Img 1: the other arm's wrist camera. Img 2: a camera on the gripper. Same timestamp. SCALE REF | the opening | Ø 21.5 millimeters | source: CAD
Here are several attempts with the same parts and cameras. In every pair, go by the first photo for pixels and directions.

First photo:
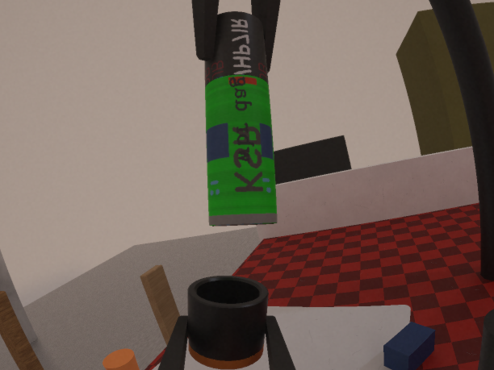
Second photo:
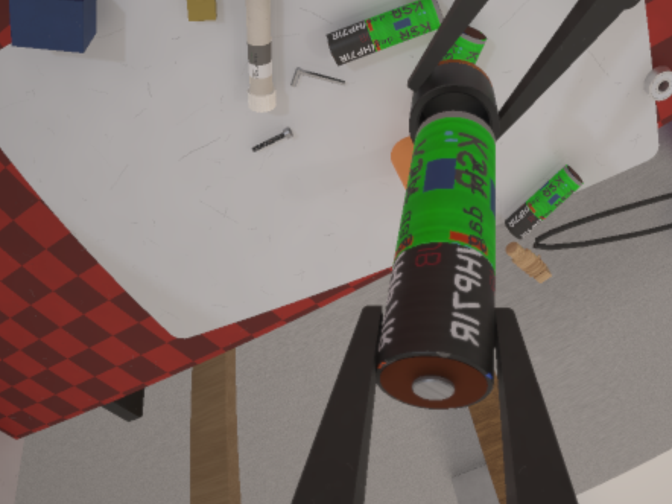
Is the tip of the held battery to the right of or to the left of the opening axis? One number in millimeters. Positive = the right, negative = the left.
4.0
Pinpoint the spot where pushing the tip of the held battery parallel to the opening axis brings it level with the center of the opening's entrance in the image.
(239, 295)
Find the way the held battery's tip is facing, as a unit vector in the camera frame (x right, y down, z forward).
[0.04, 1.00, -0.04]

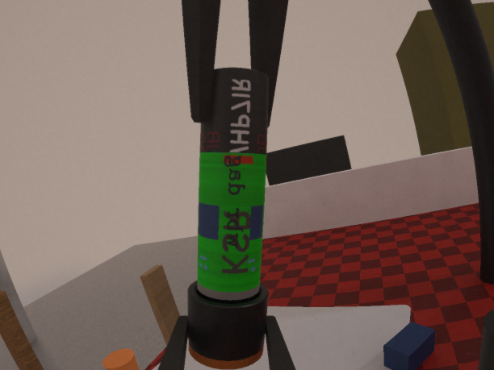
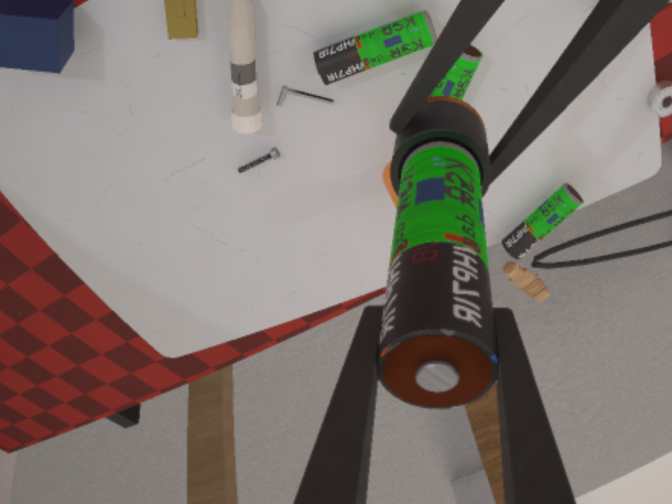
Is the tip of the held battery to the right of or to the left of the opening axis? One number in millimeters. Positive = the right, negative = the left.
0.0
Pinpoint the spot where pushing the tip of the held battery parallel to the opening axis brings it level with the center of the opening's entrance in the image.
(228, 289)
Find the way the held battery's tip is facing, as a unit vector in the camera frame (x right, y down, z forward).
[-0.03, 0.99, 0.15]
